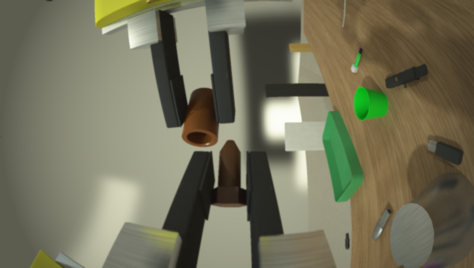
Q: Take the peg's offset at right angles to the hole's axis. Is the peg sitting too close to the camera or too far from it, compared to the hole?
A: Too close
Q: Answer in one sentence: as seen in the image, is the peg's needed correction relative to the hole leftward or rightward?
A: Its needed correction is leftward.
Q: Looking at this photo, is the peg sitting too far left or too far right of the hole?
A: It's sitting too far right.
